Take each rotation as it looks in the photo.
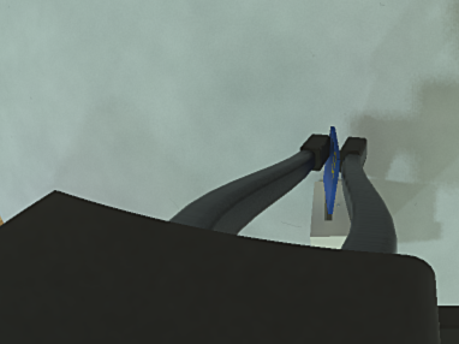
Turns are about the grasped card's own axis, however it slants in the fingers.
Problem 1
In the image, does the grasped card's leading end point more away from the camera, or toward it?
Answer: away
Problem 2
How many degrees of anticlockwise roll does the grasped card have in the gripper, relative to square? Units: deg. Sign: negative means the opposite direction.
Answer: 18
